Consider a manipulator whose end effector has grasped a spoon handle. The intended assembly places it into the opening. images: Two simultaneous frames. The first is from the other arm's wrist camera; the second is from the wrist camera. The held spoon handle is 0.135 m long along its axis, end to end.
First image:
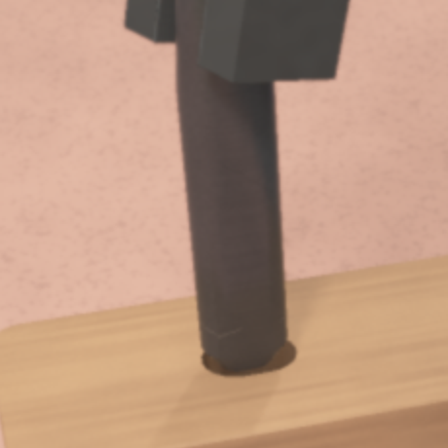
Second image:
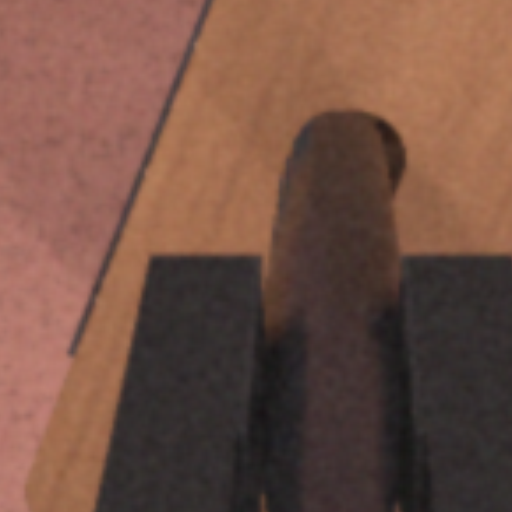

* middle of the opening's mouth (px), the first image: x=249, y=355
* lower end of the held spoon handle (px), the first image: x=245, y=359
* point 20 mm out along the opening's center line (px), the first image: x=243, y=248
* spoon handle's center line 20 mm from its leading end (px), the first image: x=237, y=254
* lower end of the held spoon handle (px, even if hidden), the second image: x=331, y=160
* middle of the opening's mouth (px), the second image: x=347, y=174
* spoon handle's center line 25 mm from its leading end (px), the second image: x=331, y=227
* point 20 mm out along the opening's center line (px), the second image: x=354, y=233
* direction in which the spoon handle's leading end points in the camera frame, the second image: [0.01, -0.25, 0.97]
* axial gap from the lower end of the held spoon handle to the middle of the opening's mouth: 1.0 mm
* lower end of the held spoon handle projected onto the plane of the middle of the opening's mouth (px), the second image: x=331, y=158
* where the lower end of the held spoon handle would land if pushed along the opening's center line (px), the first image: x=245, y=364

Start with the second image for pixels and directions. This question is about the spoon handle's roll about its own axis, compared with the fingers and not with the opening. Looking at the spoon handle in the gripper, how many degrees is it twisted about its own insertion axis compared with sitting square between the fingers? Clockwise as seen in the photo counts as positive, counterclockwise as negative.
22°

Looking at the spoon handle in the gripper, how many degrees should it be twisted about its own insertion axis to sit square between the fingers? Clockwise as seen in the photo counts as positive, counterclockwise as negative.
-22°

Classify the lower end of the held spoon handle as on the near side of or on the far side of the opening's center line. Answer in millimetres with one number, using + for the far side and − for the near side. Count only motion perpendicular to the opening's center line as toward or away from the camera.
-2.3

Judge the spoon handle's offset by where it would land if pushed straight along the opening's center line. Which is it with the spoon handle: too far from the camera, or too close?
Too close to the camera, 2.3 mm.

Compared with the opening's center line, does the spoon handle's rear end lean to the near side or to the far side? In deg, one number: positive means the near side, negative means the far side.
2

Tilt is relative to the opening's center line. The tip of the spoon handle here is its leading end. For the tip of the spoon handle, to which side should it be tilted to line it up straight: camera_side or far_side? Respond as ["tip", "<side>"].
["tip", "camera_side"]

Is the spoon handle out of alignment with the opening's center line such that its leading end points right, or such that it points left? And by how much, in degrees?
1° right

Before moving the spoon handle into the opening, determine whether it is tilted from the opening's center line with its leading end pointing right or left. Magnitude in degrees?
1° right
